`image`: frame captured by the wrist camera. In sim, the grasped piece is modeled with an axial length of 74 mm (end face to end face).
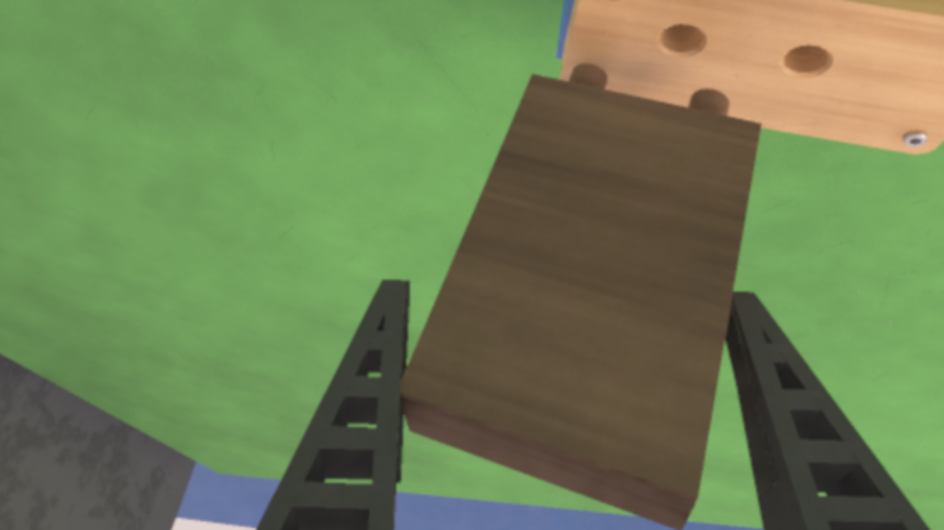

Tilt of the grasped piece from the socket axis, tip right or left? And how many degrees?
Right, 10°
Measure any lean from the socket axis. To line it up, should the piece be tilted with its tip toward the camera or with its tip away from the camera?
Tilt it 4° with its tip toward the camera.
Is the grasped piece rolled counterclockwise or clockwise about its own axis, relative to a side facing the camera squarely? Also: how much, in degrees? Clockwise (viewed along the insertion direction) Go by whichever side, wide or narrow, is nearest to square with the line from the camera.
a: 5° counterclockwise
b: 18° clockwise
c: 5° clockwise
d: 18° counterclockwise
a
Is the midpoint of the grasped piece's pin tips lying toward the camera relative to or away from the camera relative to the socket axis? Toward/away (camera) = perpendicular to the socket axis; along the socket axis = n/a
Away
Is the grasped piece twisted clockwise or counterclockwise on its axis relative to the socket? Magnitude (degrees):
Counterclockwise, 8°
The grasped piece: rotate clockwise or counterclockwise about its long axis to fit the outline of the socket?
Clockwise
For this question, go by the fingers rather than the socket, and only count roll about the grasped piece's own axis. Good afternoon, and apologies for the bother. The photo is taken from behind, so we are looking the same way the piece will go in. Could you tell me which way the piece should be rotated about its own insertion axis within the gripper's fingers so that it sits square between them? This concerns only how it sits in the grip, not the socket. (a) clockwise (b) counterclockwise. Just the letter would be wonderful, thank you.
a
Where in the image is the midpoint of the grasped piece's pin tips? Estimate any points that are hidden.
(649, 86)
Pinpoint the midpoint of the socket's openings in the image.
(743, 51)
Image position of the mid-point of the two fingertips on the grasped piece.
(566, 293)
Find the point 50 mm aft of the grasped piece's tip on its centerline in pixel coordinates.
(582, 311)
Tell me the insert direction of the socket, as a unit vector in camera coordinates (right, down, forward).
[0.18, -0.77, 0.61]
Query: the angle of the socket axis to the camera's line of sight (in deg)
47°
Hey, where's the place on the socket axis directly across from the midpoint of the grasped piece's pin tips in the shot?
(744, 69)
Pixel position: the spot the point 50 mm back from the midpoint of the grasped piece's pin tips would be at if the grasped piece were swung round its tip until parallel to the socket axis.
(639, 330)
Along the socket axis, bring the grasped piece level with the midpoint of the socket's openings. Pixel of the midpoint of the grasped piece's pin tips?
(649, 69)
